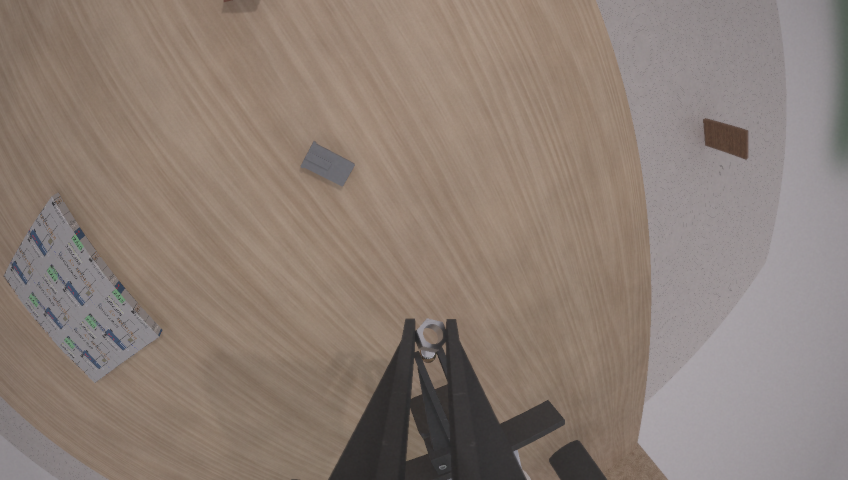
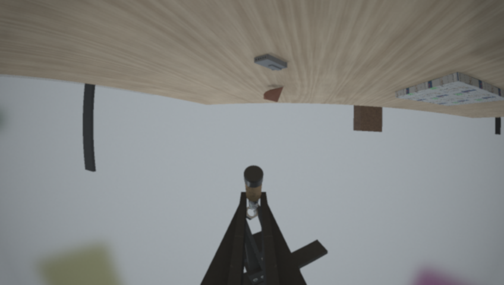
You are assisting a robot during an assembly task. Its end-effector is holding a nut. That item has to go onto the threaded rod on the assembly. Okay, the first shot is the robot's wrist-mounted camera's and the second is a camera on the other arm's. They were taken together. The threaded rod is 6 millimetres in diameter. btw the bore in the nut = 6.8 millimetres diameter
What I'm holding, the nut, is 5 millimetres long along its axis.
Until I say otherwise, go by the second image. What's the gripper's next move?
Swing the nut's back end 20 degrees right, pivoting on its leading end. Move the nut 1.1 mm right and 2.5 mm closer to the camera. Then push it straight on.
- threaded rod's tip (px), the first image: (428, 350)
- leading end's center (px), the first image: (428, 337)
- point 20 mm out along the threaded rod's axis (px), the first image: (427, 347)
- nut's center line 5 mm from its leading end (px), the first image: (433, 334)
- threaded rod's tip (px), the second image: (253, 204)
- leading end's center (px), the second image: (252, 211)
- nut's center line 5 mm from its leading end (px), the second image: (249, 213)
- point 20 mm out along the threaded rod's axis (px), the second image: (253, 213)
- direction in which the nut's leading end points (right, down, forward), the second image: [0.34, -0.51, -0.79]
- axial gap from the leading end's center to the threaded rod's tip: 25.9 mm
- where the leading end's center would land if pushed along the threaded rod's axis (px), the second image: (251, 201)
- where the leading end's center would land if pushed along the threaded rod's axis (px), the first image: (428, 344)
